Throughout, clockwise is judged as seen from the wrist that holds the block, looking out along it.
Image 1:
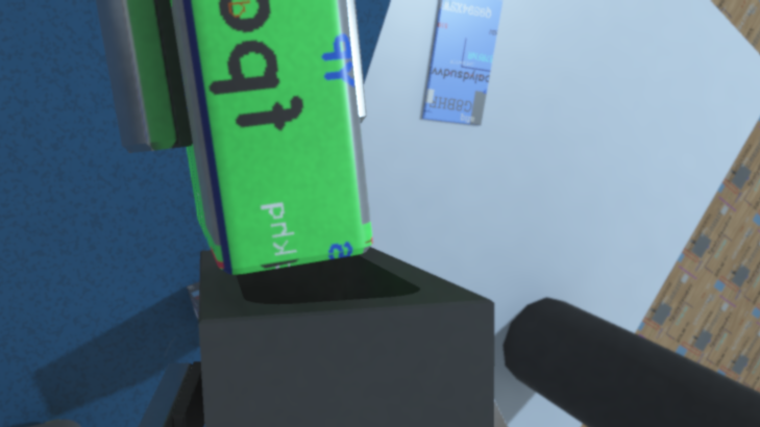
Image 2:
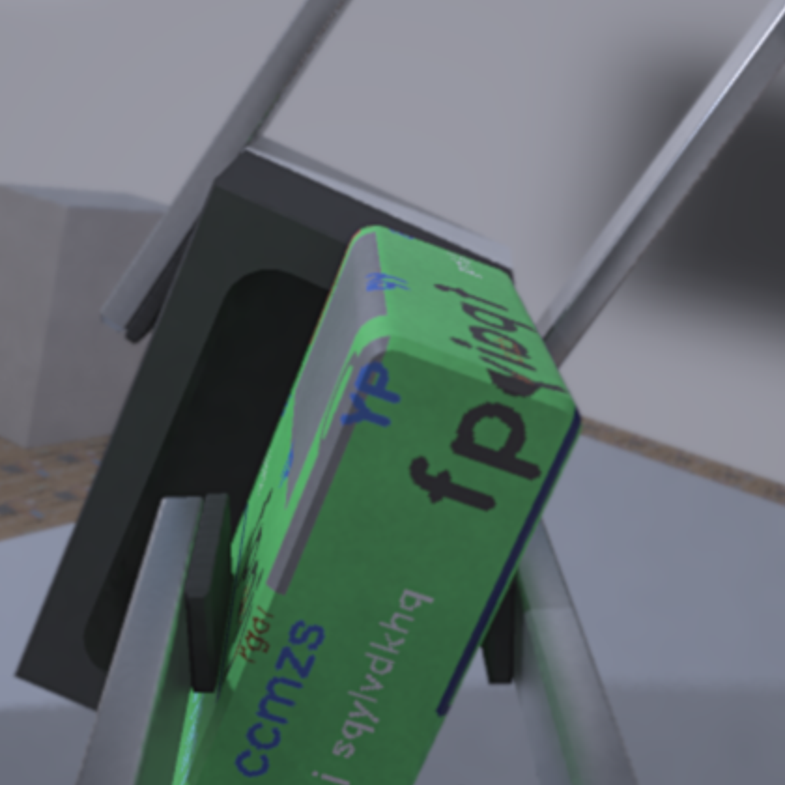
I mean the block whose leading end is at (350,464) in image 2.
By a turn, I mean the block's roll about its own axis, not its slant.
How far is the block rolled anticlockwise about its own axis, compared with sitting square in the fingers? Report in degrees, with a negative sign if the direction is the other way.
-22

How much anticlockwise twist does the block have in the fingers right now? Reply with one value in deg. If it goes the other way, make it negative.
-22
